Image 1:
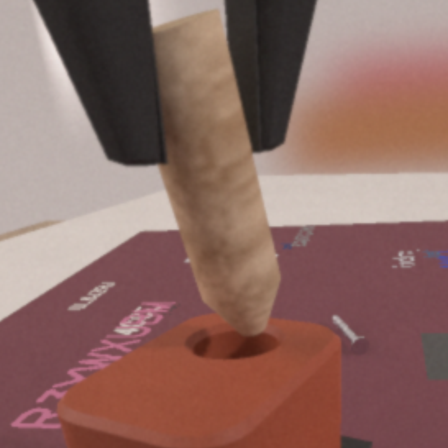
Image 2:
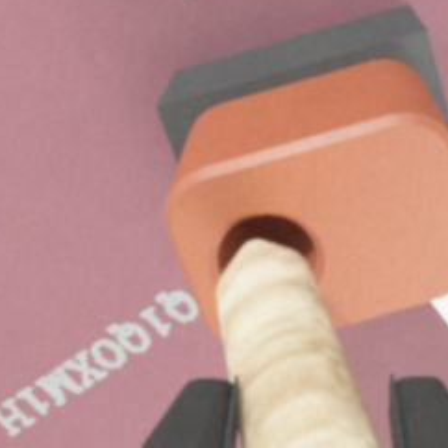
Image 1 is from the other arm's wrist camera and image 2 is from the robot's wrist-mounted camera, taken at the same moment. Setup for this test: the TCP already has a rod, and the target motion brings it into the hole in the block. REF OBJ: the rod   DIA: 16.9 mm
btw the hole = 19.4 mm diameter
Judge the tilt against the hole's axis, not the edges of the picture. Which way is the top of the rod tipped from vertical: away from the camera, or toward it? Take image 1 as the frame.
toward
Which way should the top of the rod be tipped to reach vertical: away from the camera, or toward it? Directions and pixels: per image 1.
away
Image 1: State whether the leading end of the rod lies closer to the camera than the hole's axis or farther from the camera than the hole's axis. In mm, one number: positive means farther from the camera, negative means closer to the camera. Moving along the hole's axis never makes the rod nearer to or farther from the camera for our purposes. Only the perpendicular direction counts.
-1.7
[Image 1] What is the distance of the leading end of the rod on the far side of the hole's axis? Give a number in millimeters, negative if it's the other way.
-1.7
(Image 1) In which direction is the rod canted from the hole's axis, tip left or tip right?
Right
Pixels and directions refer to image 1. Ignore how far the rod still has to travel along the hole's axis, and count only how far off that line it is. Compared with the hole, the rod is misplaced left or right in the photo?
Right
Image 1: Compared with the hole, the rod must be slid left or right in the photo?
Left
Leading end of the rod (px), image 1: (252, 328)
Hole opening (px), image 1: (235, 339)
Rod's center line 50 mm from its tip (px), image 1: (177, 63)
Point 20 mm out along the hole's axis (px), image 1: (226, 247)
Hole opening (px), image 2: (266, 263)
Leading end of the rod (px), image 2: (255, 254)
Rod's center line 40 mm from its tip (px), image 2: (307, 436)
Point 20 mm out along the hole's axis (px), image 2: (261, 339)
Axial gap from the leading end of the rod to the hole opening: 2.8 mm
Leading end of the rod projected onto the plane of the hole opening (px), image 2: (256, 245)
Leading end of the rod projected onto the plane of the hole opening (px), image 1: (253, 340)
